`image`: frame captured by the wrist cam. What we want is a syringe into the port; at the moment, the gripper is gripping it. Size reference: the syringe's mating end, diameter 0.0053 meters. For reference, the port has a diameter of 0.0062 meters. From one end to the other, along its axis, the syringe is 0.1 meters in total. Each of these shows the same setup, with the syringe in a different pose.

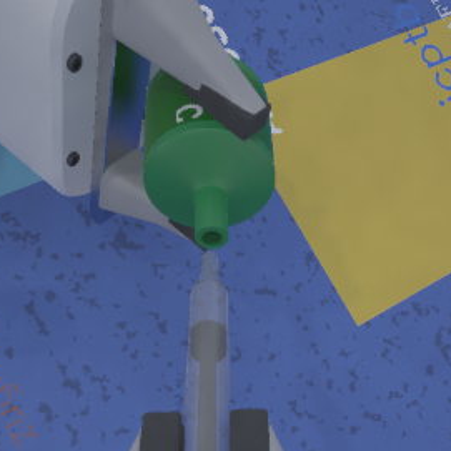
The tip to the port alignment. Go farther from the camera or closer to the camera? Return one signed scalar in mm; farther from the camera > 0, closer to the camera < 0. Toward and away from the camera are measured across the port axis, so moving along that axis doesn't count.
2
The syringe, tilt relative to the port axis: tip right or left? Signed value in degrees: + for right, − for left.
2
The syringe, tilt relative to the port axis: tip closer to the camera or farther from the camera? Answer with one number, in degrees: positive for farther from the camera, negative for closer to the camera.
19
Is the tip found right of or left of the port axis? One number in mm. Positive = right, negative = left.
-1
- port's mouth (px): (211, 238)
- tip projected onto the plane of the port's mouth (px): (209, 234)

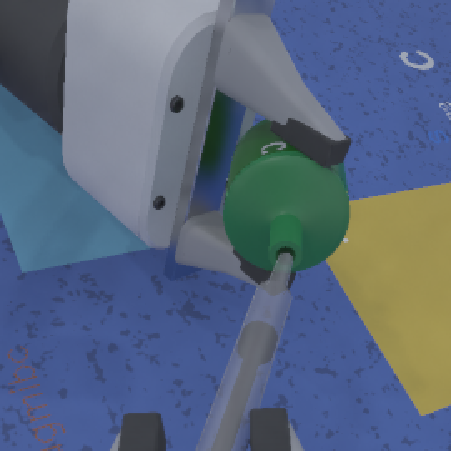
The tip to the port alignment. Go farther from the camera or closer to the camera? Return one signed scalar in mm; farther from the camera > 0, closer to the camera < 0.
4
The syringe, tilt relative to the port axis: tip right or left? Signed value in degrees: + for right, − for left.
10
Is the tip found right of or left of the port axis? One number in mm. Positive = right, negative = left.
0
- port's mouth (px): (285, 255)
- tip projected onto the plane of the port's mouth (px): (286, 245)

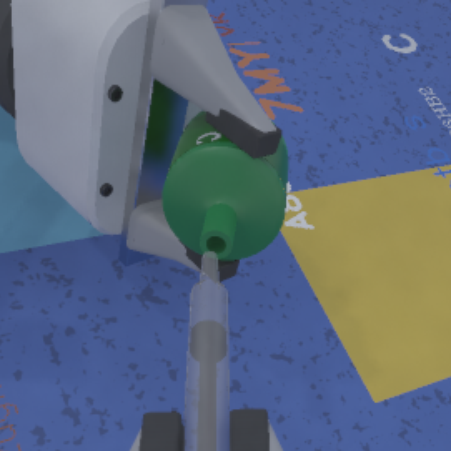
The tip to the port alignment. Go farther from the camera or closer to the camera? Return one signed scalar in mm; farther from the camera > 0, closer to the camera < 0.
3
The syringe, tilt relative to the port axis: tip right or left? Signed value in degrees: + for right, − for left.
-6
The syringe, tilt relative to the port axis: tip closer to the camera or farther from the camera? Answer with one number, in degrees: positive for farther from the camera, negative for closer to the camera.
3
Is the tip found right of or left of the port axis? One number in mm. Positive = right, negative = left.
-1
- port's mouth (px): (216, 245)
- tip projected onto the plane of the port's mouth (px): (214, 234)

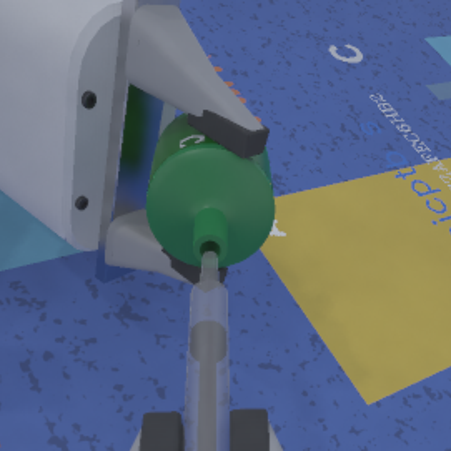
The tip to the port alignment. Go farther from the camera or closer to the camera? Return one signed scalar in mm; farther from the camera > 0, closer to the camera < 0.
0
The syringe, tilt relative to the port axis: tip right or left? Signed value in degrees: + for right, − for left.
0
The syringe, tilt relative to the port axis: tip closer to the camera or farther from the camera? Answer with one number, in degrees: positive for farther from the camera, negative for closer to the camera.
0
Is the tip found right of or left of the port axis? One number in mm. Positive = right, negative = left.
0
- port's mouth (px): (210, 250)
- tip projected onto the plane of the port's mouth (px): (210, 250)

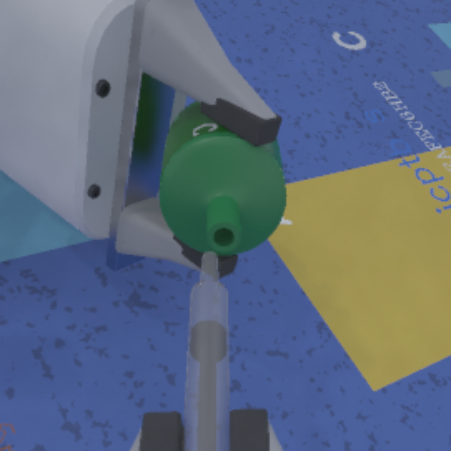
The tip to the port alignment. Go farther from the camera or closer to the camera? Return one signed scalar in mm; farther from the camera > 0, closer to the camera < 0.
-1
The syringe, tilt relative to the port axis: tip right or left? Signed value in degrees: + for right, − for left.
0
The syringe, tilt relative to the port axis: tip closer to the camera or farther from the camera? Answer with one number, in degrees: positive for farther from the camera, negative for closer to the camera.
1
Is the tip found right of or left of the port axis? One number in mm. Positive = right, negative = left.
-4
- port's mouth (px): (223, 237)
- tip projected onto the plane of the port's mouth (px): (210, 240)

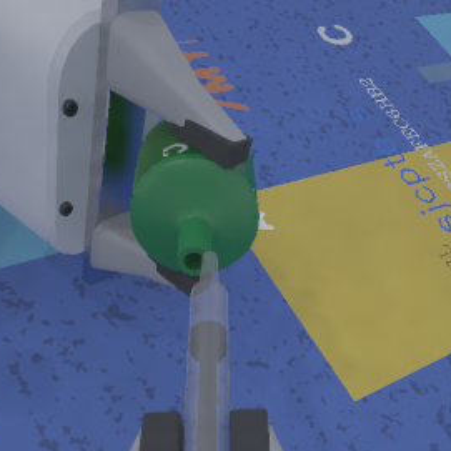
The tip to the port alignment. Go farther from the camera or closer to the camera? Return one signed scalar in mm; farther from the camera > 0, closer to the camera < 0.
3
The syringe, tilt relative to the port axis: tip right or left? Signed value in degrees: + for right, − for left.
1
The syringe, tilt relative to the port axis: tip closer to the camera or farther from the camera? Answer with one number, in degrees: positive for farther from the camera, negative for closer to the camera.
3
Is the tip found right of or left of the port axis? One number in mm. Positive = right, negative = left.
5
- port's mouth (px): (194, 261)
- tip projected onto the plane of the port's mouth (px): (210, 252)

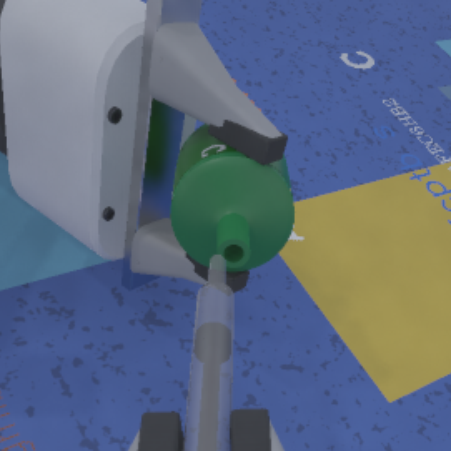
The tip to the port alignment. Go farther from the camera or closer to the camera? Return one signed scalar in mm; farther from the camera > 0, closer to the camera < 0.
3
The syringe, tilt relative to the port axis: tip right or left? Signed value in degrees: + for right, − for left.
1
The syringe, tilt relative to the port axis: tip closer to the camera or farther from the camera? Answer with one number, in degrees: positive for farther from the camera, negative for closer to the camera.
0
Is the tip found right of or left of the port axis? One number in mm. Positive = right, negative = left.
-5
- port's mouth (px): (233, 253)
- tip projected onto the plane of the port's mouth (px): (218, 245)

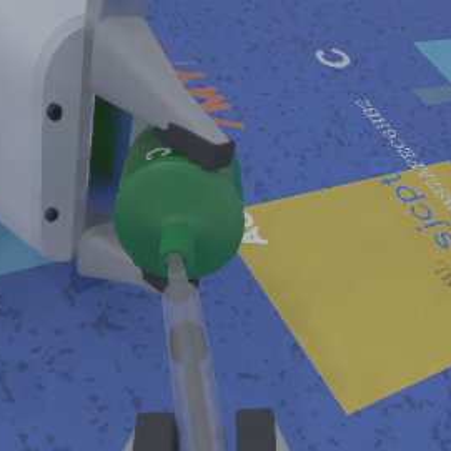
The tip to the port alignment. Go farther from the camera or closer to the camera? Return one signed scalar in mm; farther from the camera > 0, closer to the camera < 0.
2
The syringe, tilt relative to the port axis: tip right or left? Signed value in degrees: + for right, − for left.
-8
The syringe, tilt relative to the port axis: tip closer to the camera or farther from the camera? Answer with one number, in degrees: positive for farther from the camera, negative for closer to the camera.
1
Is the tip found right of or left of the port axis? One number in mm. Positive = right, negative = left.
0
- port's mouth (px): (175, 264)
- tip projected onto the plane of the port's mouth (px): (175, 259)
